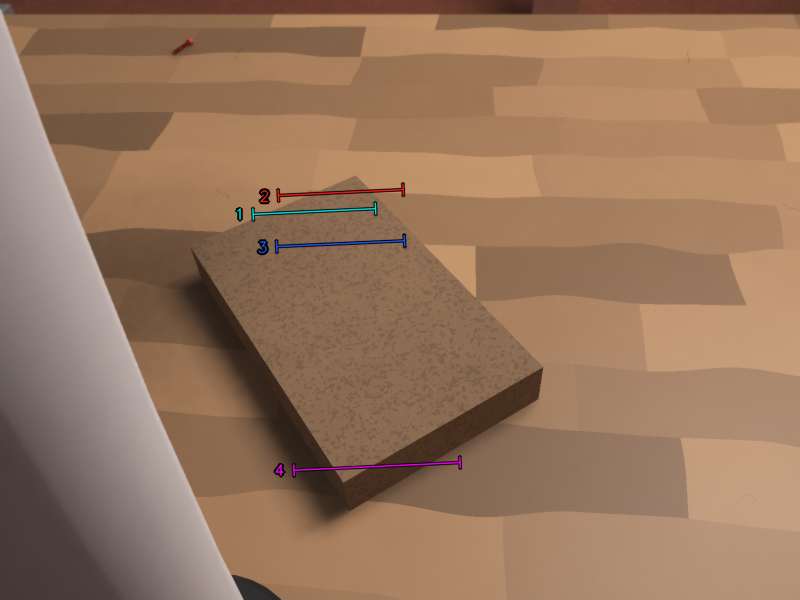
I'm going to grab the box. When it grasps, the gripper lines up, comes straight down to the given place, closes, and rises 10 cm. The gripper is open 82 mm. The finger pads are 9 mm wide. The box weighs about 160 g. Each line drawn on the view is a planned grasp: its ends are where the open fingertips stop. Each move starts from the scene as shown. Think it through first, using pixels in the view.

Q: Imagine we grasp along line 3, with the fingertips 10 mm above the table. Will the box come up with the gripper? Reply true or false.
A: Open fingertips: (276, 246) and (404, 240)
Way in: a finger hits the box at (269, 229).
Answer: false

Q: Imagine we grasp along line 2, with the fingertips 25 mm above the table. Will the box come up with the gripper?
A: Open fingertips: (278, 195) and (403, 189)
Way in: clear.
The fingers overlap it by 4 mm from their tips.
They meet a corner or a slope.
That's too steep for friction to hold.
Answer: No.
